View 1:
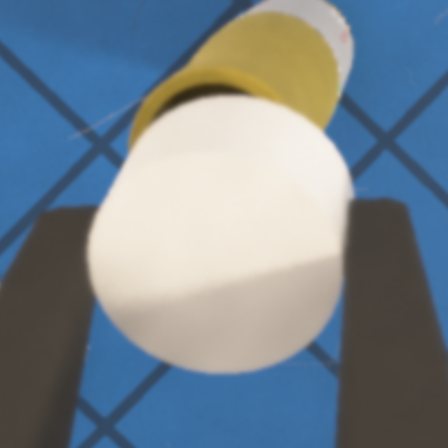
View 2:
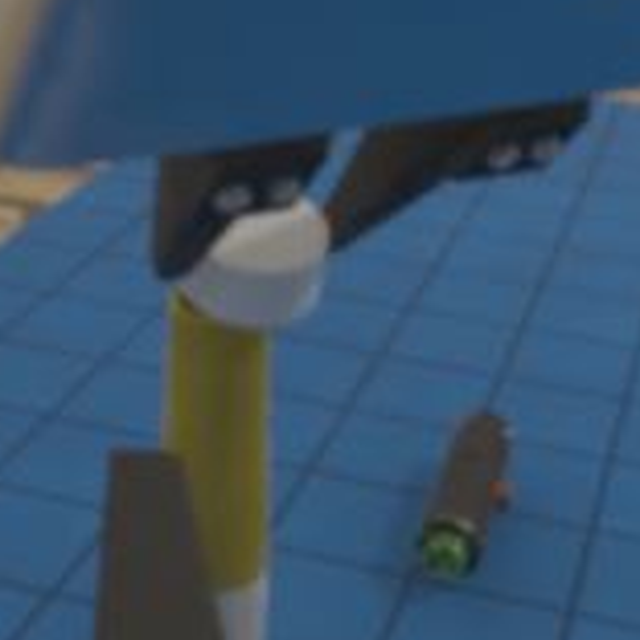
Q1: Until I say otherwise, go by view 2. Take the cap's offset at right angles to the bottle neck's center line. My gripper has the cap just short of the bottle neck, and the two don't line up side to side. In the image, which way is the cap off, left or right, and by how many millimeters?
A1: Right, 5.0 mm
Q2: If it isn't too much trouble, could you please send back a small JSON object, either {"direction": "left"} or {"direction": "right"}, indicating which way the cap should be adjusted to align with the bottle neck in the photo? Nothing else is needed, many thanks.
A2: {"direction": "left"}
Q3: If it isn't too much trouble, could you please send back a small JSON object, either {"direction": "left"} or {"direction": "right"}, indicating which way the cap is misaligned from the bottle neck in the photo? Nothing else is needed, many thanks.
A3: {"direction": "right"}
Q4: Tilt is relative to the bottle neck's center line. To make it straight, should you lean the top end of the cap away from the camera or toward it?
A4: away
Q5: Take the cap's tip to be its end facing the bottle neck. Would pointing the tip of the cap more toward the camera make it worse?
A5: No
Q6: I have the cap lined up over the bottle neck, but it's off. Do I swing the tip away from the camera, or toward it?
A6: Toward the camera.
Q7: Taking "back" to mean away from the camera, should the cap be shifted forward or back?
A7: back
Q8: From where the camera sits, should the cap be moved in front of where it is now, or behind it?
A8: behind
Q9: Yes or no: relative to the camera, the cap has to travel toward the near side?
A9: No
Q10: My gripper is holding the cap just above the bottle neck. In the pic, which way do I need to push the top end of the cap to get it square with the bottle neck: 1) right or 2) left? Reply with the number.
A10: 2
